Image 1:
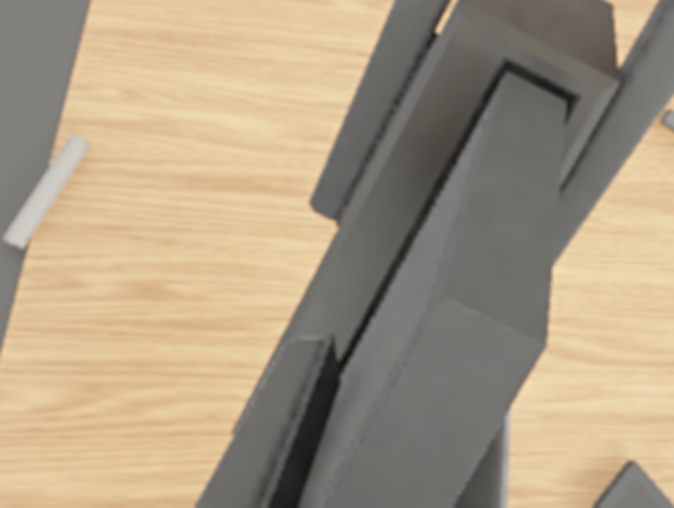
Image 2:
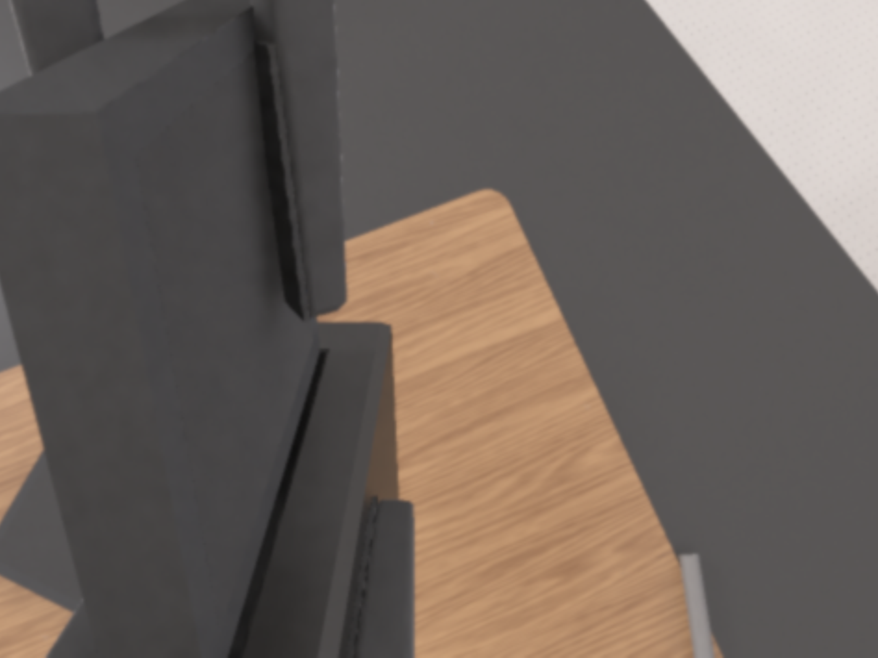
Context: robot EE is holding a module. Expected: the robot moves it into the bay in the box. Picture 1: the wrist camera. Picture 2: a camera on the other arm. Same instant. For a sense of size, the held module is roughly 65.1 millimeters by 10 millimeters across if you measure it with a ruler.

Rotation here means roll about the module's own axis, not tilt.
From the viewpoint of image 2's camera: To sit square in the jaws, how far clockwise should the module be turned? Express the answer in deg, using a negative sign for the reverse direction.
-29.9
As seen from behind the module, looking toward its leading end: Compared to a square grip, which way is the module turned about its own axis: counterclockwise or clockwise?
Clockwise
